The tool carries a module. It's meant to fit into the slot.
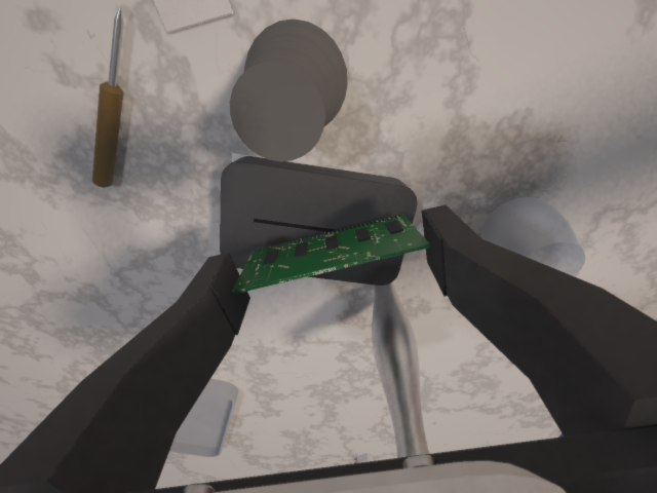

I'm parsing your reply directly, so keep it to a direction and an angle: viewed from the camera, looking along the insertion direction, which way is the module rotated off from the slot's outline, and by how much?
counterclockwise 23°
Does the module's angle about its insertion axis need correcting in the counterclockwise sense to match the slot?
No.
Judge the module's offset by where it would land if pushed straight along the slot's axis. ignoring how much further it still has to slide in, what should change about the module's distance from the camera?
make it farther
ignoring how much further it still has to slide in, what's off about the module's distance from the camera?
it's too close
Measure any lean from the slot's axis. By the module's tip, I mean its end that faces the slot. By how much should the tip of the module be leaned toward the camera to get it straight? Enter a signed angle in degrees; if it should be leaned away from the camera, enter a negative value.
2°
